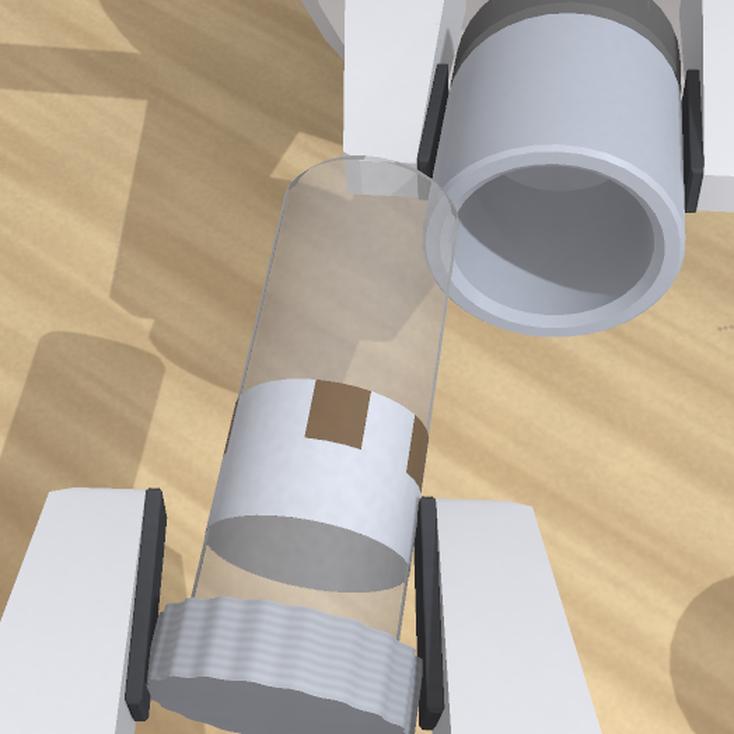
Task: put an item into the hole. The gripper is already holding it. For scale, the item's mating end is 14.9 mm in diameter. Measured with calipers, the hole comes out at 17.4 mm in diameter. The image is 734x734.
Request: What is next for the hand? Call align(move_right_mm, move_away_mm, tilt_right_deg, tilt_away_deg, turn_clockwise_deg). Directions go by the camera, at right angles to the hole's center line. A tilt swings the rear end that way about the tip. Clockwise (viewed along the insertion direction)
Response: align(15.5, 4.2, -1, -12, 0)
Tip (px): (372, 207)
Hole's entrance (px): (549, 251)
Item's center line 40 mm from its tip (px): (283, 677)
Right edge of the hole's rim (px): (651, 266)
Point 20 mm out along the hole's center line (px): (534, 430)
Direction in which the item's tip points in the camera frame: [0.18, -0.87, 0.47]
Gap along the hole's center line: 2.3 mm
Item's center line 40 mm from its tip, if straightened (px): (271, 626)
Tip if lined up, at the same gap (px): (548, 269)
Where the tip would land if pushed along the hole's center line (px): (376, 190)
